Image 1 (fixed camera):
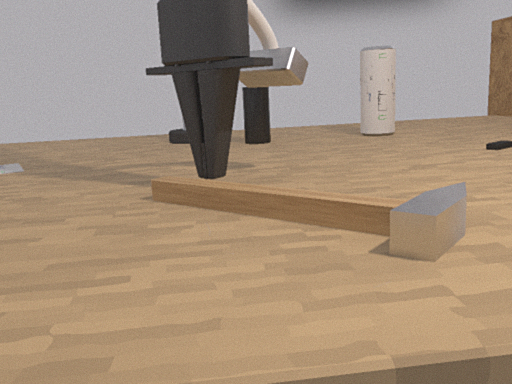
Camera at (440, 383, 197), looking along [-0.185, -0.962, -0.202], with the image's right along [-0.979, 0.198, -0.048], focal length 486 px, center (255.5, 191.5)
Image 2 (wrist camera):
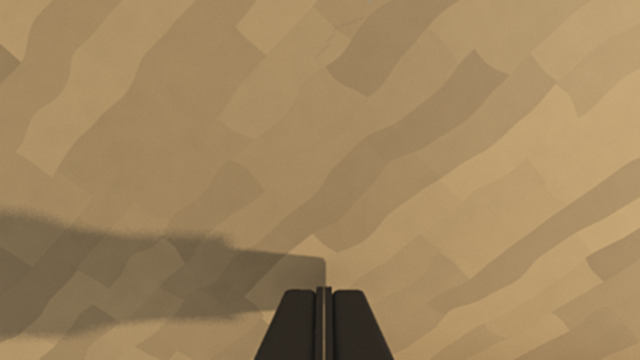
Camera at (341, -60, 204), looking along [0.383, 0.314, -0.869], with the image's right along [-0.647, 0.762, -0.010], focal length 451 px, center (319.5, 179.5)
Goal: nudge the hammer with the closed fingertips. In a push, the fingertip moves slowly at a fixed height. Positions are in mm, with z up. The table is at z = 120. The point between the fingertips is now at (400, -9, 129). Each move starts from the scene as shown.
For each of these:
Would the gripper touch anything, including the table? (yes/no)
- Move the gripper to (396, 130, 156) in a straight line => no
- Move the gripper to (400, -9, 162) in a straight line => no
